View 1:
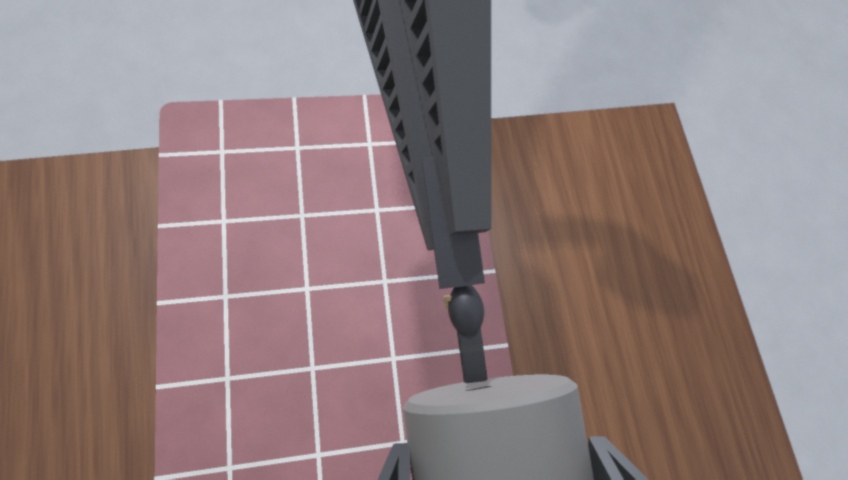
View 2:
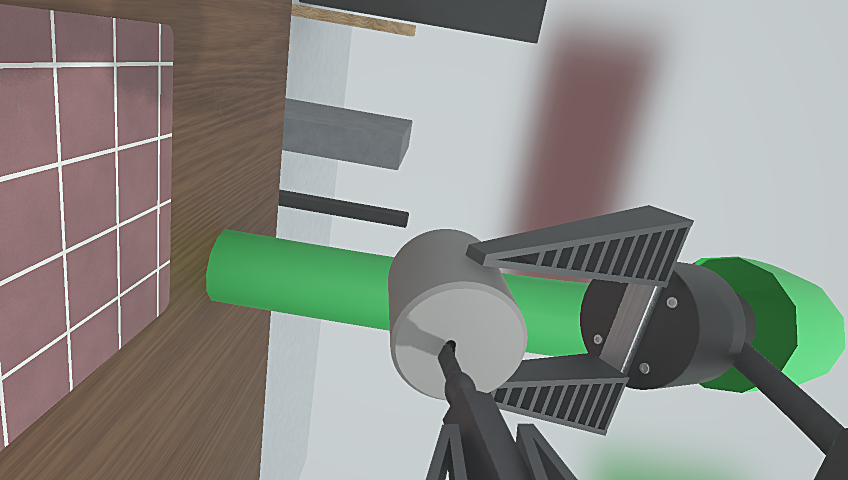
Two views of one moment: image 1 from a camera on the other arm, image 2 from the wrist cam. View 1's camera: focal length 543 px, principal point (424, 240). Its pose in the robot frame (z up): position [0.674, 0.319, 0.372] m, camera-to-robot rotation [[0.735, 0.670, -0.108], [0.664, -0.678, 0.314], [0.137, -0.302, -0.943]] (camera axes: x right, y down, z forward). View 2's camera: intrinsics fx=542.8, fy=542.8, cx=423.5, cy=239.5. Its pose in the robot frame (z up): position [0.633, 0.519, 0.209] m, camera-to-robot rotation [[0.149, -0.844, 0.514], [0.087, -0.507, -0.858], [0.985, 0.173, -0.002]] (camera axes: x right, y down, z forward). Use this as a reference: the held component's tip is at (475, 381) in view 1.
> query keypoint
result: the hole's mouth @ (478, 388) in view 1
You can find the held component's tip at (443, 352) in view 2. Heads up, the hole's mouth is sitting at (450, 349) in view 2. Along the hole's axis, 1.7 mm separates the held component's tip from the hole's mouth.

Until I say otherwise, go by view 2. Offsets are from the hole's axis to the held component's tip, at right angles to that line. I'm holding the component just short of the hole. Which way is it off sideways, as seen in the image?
Left.

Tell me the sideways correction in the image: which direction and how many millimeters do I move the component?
Right, 2.1 mm

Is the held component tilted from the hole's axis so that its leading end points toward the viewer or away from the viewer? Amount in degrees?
Toward, 4 degrees

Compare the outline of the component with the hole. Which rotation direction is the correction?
Counterclockwise

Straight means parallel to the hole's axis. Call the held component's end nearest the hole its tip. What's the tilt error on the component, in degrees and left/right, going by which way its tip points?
7° left

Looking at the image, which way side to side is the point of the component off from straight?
Left

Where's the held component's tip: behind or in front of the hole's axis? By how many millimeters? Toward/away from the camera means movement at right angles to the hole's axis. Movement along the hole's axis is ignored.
In front, 0.8 mm

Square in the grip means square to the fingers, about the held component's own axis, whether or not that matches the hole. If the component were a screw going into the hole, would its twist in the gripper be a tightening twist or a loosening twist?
It would be a tightening twist of 24 degrees.

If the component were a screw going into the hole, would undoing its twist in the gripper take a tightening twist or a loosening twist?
It would take a loosening twist of 24 degrees.

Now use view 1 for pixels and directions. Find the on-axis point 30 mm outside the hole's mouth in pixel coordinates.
(462, 278)

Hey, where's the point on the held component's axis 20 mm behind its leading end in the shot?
(465, 309)

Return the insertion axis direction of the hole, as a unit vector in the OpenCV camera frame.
[0.14, 0.98, -0.14]

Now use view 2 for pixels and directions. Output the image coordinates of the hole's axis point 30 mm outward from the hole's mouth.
(463, 409)

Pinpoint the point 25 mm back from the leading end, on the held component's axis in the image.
(465, 403)

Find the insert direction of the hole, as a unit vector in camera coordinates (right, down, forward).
[-0.08, -0.36, 0.93]

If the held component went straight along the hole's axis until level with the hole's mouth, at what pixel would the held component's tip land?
(443, 349)

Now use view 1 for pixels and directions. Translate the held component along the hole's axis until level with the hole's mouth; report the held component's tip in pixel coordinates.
(476, 387)

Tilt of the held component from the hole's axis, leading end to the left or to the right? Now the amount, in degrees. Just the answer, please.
Left, 1 degree

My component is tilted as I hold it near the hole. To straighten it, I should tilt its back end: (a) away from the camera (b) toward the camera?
a

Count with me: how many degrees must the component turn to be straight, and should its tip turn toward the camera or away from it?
8 degrees, toward the camera.
